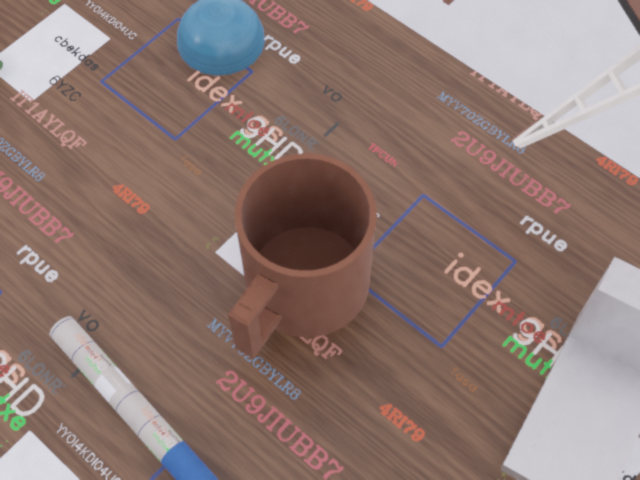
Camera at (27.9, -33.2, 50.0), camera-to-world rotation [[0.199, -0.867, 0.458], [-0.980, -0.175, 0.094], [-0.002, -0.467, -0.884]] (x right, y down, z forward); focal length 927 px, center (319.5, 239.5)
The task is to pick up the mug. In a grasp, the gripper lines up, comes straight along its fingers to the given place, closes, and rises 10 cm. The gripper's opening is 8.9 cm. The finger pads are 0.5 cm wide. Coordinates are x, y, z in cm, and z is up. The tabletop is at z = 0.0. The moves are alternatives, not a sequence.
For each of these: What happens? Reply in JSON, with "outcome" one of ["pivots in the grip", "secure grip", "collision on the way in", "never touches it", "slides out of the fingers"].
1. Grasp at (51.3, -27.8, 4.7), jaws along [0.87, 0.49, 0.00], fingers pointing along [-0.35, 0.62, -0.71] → {"outcome": "secure grip"}
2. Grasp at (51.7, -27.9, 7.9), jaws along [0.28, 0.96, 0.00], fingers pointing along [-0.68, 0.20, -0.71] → {"outcome": "secure grip"}
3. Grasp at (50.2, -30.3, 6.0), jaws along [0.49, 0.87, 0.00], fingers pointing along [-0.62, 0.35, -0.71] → {"outcome": "collision on the way in"}
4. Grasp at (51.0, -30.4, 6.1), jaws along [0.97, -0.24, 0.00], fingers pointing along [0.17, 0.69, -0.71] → {"outcome": "slides out of the fingers"}
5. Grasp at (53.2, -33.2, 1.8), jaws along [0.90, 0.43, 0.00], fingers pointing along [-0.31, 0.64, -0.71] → {"outcome": "never touches it"}
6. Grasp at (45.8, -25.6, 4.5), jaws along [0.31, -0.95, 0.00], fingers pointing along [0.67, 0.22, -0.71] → {"outcome": "secure grip"}
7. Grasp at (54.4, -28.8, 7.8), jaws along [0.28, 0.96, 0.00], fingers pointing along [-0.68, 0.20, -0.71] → {"outcome": "slides out of the fingers"}
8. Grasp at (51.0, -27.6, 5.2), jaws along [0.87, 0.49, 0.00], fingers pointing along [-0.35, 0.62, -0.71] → {"outcome": "secure grip"}
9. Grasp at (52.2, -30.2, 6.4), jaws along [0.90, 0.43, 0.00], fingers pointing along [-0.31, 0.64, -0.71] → {"outcome": "slides out of the fingers"}
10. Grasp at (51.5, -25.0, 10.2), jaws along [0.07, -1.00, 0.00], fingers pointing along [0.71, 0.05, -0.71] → {"outcome": "never touches it"}
